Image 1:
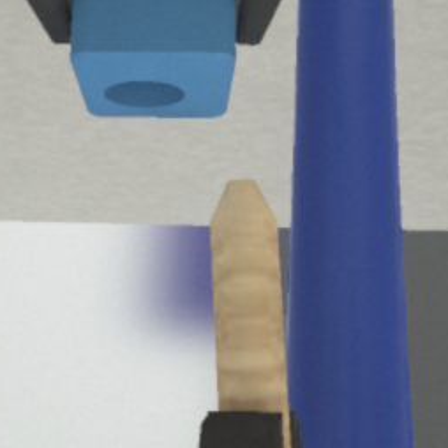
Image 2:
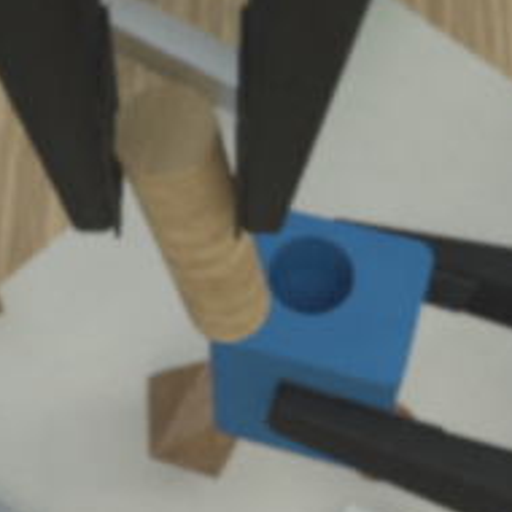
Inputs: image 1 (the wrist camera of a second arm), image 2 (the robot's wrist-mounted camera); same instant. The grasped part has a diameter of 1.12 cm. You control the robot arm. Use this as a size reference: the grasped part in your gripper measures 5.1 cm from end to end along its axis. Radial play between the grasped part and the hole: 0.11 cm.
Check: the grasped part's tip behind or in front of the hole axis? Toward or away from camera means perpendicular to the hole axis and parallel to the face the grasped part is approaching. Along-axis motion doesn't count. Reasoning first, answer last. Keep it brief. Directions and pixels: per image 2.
Image 2: tip at (235, 323), hole at (311, 275)
Image 1: tip at (241, 180), hole at (144, 94)
Let g be the gap along the axis, d the offset away from image 2's camera, and s the offset to the right in image 2
s ≈ -10.7 mm
In image 2 it looks -8.0 mm out along the axis: 0.44 g + 0.9 d + 0.06 s = -8.0
In image 1 it looks 14.2 mm out along the axis: 0.95 g + 0.08 d - 0.31 s = 14.2
Solving: g = 12.7 mm, d = -14.4 mm
Answer: in front
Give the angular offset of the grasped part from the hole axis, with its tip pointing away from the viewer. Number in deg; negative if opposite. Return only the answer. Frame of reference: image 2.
1
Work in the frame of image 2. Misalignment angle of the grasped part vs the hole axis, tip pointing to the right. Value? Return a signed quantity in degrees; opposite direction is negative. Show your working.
Tip at (235, 323)
50 mm back along its center line: (166, 135)
If it were straight, that would be at (233, 131)
The difference has a component of 66.8 px to the left
At about 9.54 px/mm, that's 66.8 / 9.54 = 7.0 mm
Its tail end leans asin(7.0 / 50) = 8° that way, so its tip points to the right
Answer: 8
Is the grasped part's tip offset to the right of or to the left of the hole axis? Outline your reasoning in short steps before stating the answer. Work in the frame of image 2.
Tip at (235, 323), hole at (311, 275)
Gap along the axis ≈ 12.8 mm
Pushed straight in, it lands at (235, 357)
Its miss has a component of 70.2 px to the left
Scale that way ≈ 6.57 px/mm
Offset = 70.2 / 6.57 = 10.7 mm
Answer: left
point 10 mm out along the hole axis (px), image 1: (143, 153)
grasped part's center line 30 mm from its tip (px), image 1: (250, 366)
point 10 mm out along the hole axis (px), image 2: (314, 245)
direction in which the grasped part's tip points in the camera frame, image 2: [0.15, 0.43, 0.89]
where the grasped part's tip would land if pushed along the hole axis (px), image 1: (239, 109)
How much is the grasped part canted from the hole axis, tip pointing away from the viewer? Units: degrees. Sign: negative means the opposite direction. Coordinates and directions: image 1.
-8
